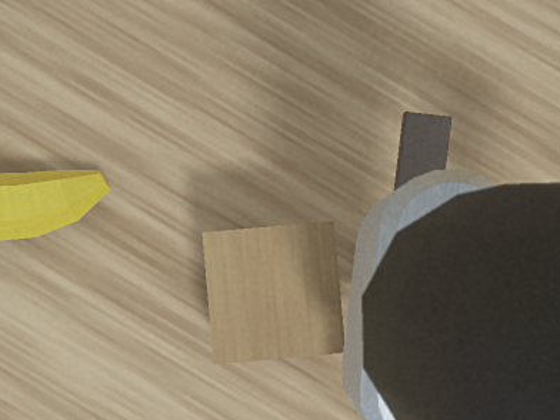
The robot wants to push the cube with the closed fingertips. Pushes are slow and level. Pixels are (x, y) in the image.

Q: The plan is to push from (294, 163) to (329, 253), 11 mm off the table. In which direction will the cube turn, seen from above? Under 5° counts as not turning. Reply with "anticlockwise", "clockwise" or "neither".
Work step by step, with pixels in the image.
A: In the image, it goes mostly down.
The center of mass is at (272, 291).
The push's line passes right of the center of mass.
Pushing down, right of the center of mass, turns it clockwise.
Answer: clockwise
